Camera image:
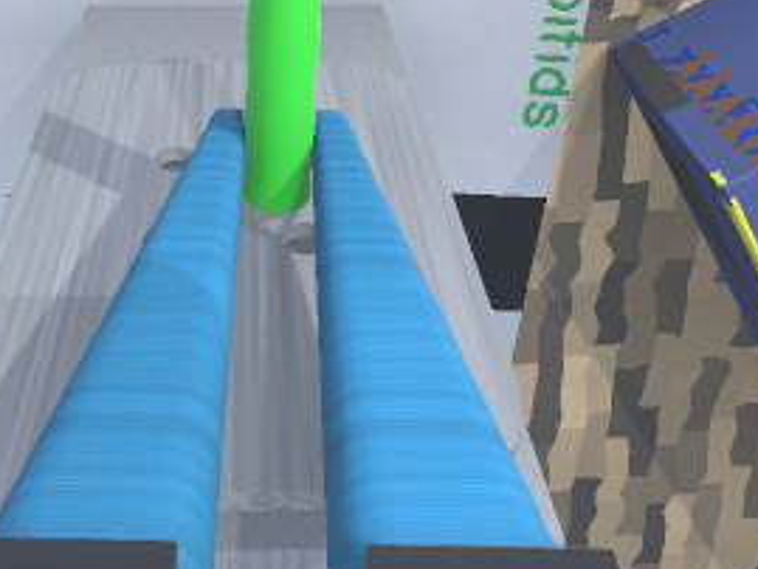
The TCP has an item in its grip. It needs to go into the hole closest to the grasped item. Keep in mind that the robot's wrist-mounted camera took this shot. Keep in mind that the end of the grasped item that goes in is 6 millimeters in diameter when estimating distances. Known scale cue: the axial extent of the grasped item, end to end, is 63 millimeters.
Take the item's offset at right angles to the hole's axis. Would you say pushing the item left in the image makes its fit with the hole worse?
Yes

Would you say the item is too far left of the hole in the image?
Yes

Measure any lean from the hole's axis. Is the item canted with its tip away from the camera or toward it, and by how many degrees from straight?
Tip away from the camera, 5°
